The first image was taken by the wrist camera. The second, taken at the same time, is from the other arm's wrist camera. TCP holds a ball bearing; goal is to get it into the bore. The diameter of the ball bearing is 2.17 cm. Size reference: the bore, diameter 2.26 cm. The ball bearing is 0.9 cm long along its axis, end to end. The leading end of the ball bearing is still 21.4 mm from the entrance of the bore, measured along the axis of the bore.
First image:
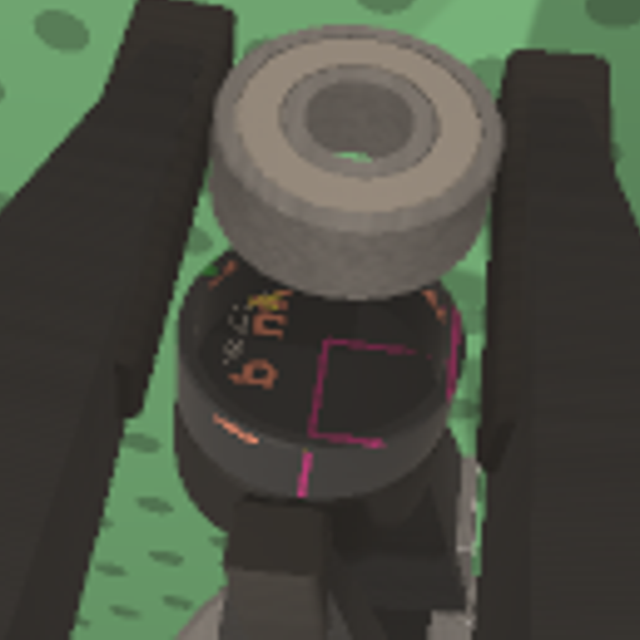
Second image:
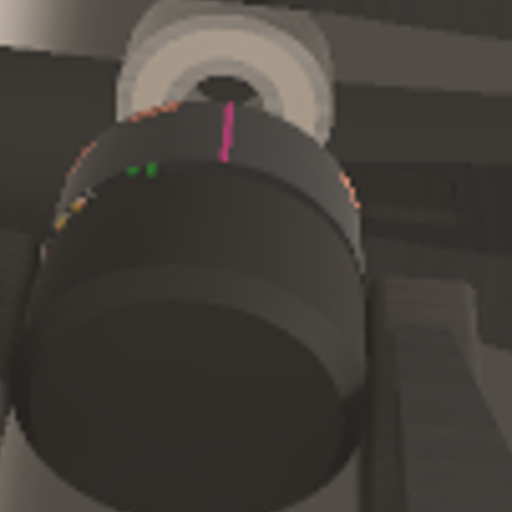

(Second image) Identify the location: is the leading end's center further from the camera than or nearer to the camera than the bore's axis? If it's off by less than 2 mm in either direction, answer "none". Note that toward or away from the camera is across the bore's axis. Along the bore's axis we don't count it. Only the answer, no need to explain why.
none
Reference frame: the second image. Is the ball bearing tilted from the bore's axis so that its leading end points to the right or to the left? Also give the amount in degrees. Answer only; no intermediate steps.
0 deg
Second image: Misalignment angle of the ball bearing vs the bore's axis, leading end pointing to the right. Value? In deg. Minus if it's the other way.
0
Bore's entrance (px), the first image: [322, 332]
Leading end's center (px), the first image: [348, 190]
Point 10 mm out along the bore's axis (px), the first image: [332, 270]
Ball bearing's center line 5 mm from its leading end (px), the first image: [354, 151]
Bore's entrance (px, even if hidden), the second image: [209, 226]
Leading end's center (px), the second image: [223, 111]
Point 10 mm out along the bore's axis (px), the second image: [216, 167]
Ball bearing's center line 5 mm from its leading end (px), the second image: [226, 88]
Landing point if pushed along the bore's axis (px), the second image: [209, 229]
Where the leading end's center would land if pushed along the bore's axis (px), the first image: [325, 332]
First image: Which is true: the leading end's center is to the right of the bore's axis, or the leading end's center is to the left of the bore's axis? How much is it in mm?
0 mm
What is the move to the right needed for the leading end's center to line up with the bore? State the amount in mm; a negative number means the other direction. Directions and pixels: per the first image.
0
